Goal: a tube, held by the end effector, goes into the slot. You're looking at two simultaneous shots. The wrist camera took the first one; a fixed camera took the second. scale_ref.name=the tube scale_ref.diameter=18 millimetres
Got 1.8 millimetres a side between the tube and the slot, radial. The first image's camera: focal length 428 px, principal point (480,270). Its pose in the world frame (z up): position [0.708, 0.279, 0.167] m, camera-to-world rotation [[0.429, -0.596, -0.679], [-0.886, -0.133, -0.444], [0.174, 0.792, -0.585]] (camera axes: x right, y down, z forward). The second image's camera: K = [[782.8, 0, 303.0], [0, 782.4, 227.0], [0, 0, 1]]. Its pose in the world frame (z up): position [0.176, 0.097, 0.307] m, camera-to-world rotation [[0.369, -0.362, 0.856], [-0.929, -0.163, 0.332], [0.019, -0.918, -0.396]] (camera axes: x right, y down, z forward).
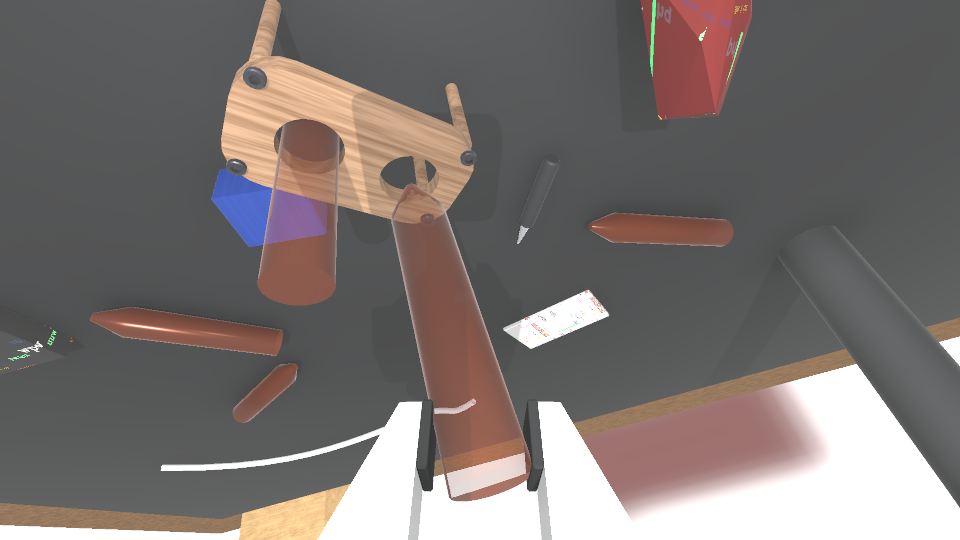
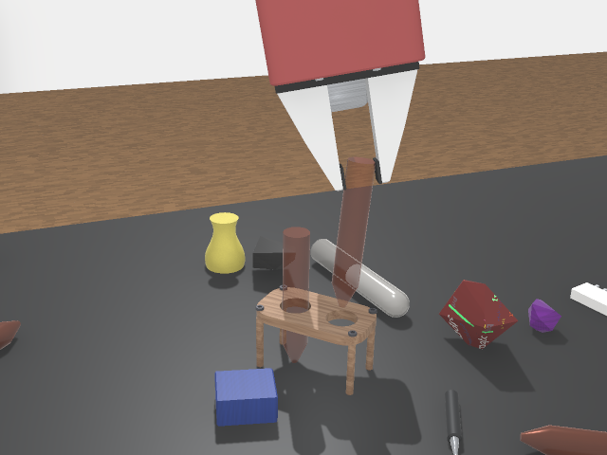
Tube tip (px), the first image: (411,188)
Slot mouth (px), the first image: (409,180)
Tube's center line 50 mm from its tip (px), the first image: (440,296)
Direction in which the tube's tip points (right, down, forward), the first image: [-0.27, -0.71, 0.65]
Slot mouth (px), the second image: (341,318)
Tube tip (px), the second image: (342,306)
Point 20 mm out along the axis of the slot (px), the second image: (342,291)
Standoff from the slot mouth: 7.6 mm
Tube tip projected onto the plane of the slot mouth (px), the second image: (341,316)
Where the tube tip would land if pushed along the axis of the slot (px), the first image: (409,174)

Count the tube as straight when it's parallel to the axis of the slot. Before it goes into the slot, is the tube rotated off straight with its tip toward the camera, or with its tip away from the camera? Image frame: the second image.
It's rotated with its tip toward the camera.

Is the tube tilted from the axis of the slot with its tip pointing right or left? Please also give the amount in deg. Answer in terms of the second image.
Left, 5°

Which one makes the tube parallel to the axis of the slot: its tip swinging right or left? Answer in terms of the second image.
Right

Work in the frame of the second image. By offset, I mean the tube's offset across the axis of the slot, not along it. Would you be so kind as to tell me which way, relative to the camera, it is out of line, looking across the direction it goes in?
Away from the camera

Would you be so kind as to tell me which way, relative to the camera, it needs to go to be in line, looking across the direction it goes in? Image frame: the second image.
Toward the camera
